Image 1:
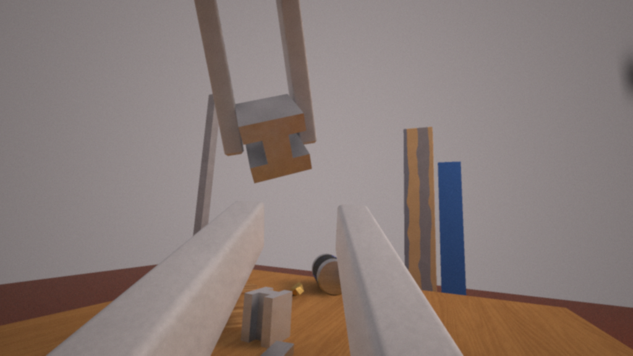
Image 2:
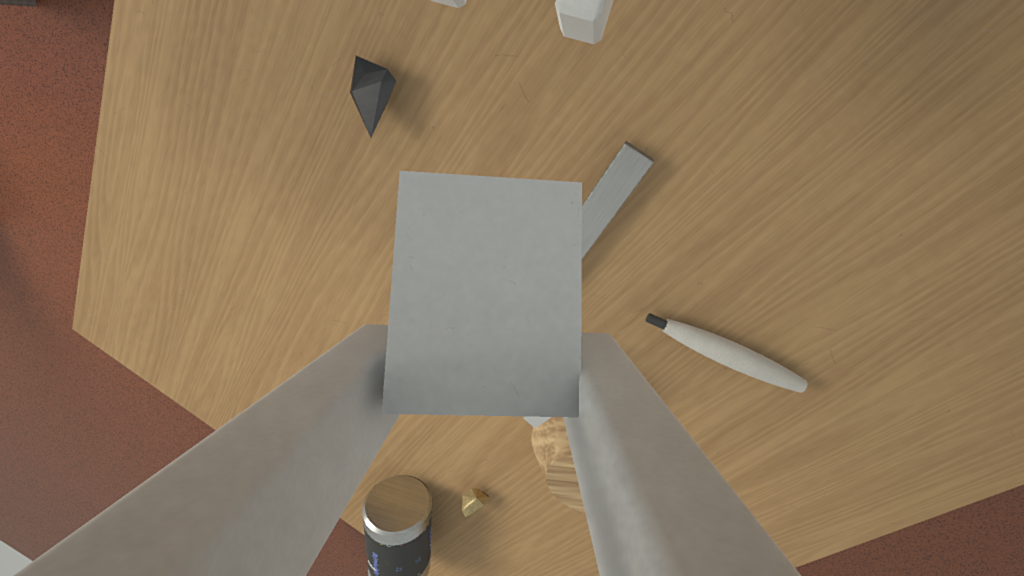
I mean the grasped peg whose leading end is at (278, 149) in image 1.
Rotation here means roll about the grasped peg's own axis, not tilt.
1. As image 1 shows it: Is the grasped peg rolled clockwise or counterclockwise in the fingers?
Counterclockwise
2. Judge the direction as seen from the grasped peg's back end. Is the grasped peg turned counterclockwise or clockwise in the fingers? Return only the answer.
Clockwise
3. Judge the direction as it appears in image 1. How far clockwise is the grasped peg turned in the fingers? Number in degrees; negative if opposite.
-5
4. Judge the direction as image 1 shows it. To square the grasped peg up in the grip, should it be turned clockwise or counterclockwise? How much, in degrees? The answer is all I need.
Clockwise, 5°
